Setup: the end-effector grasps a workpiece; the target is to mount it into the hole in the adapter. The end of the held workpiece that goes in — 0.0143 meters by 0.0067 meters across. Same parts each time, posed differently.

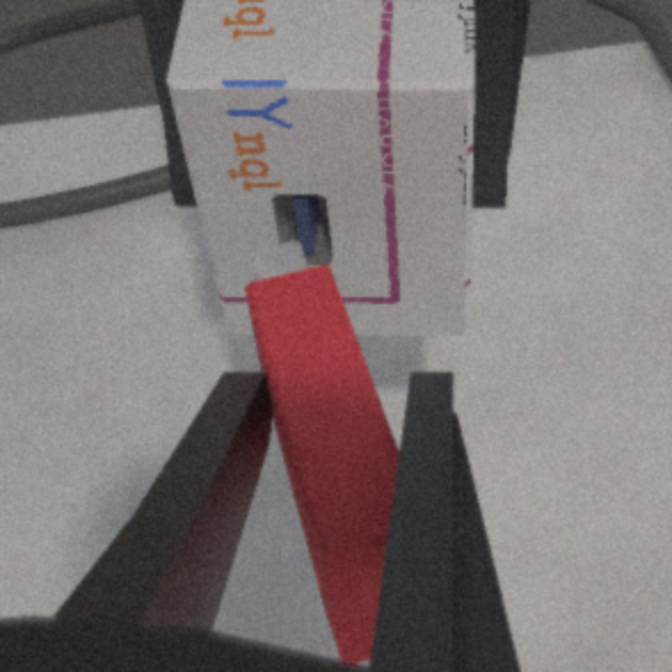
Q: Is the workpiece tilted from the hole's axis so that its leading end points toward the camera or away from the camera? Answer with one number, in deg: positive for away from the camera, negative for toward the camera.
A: 15
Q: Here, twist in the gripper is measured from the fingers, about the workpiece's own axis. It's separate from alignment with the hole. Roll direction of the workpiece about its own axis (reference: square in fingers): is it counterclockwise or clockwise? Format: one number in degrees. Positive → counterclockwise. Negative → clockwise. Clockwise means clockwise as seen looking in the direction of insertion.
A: 2
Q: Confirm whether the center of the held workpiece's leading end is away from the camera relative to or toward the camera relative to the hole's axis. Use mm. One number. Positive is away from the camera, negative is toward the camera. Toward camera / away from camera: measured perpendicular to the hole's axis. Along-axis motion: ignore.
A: 2.5
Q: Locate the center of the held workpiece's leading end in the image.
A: (281, 285)
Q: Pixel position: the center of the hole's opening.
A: (303, 231)

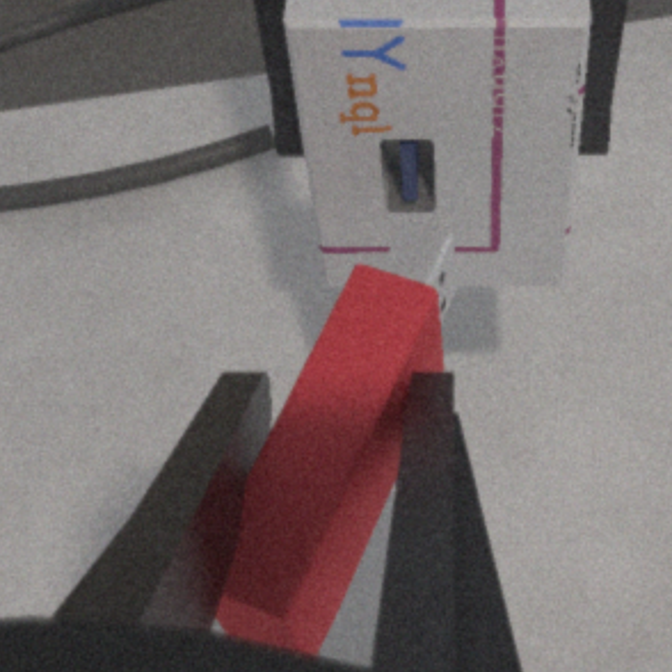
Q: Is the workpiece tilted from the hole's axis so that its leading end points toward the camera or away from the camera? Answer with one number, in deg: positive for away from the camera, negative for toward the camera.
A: -7
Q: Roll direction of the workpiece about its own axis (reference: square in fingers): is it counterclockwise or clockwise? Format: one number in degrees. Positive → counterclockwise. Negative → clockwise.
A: 1
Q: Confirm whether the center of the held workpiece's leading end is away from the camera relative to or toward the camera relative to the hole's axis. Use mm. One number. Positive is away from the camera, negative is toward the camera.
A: -0.2
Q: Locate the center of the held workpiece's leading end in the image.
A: (431, 255)
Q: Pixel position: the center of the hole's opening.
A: (408, 177)

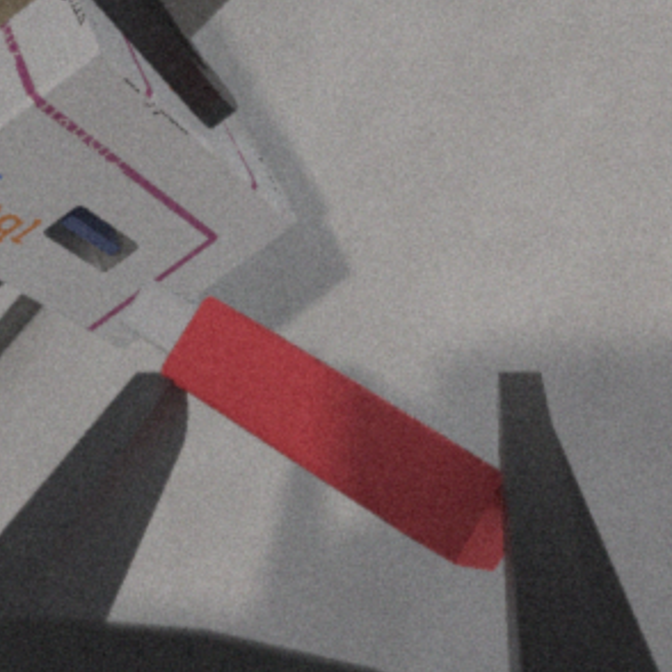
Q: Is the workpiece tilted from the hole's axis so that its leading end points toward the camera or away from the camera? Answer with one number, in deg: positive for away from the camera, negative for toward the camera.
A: -2
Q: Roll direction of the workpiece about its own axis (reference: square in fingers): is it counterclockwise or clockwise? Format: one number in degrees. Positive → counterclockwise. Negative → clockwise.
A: 24
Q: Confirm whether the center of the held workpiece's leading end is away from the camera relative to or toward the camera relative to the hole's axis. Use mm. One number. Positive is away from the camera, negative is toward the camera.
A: -14.0
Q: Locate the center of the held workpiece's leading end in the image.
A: (160, 313)
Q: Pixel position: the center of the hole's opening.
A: (92, 239)

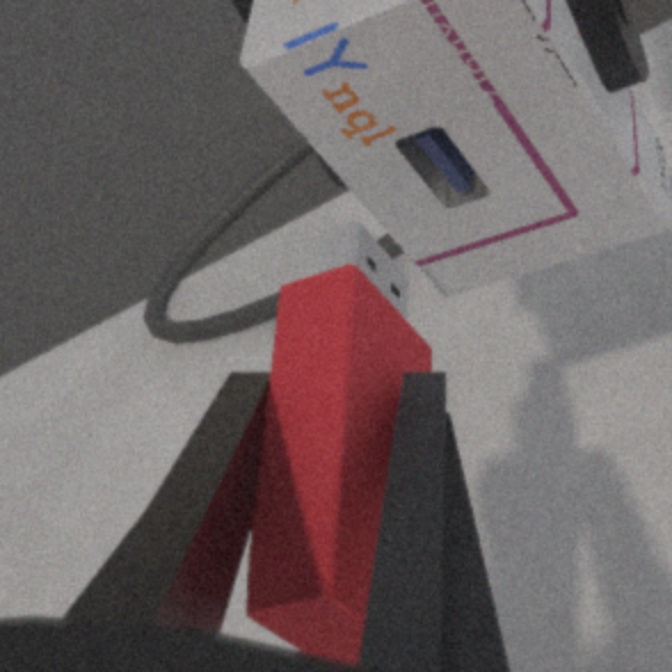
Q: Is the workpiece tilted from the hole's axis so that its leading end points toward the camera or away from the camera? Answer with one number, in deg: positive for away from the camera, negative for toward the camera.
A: -1
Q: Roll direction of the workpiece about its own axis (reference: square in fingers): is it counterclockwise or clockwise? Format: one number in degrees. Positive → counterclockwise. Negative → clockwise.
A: 26
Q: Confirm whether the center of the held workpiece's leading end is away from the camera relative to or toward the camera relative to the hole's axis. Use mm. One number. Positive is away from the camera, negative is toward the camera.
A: 6.8
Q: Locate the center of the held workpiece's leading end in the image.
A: (363, 256)
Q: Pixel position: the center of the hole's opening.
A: (443, 168)

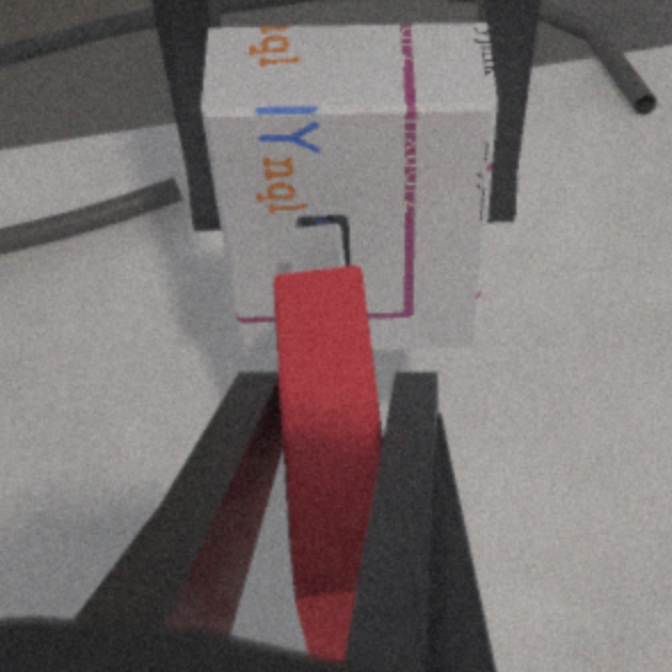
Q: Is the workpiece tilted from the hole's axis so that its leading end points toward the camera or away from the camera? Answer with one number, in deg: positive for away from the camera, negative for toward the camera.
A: 1
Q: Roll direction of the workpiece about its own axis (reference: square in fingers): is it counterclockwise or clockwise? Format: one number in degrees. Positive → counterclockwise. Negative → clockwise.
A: 0
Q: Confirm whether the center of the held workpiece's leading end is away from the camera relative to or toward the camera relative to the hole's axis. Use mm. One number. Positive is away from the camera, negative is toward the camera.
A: -7.5
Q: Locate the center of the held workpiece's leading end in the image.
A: (319, 260)
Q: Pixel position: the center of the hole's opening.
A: (324, 250)

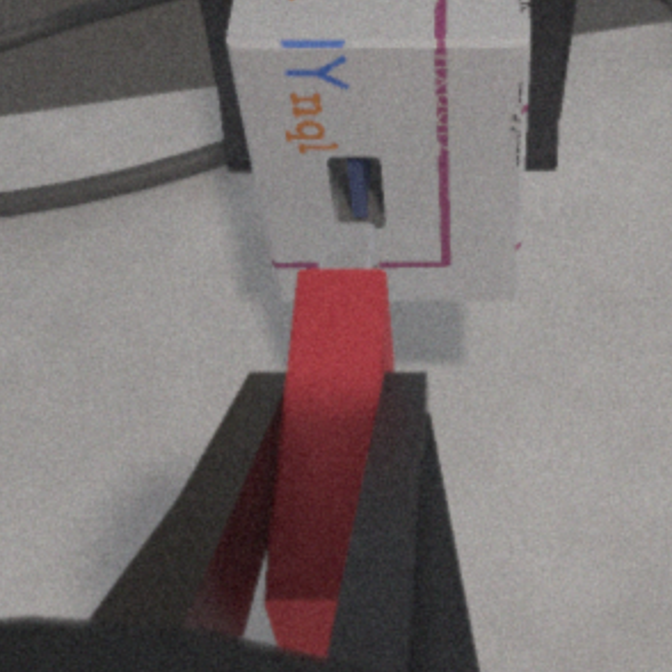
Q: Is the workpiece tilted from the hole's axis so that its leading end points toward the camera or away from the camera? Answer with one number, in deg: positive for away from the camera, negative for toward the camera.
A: 0
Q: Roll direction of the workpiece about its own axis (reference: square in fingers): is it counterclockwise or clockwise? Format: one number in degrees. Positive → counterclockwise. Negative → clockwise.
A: 0
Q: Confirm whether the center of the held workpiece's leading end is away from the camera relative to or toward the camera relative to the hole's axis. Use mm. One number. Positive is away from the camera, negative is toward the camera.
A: 0.0
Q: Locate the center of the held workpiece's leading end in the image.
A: (352, 256)
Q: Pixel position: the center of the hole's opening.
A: (357, 193)

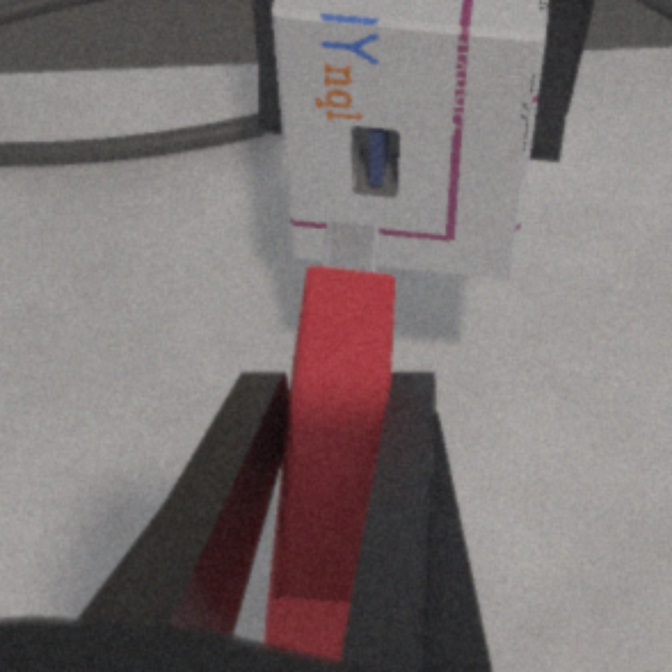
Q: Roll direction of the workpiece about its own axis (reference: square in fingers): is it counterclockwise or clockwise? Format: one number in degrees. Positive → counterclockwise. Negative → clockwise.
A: -11
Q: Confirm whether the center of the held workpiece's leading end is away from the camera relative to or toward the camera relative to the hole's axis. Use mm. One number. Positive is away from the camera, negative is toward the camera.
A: -8.1
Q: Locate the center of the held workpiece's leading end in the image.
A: (347, 256)
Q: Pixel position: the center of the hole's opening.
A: (375, 163)

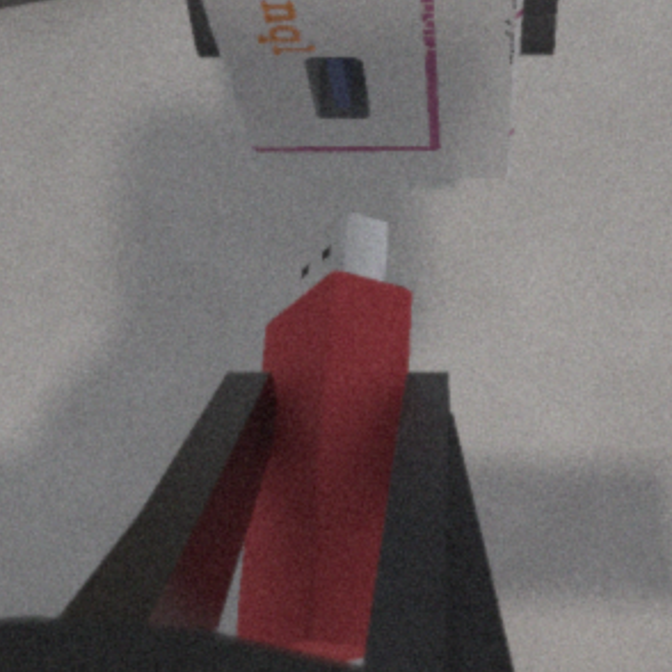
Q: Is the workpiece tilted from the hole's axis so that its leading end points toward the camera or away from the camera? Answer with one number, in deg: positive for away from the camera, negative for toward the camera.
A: 2
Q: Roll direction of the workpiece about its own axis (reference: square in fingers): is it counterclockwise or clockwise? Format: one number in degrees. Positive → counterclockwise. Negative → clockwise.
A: -32
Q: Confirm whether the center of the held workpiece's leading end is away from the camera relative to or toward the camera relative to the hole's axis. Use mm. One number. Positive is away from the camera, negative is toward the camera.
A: 8.4
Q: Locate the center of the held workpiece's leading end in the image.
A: (341, 236)
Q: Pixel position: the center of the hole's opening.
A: (338, 89)
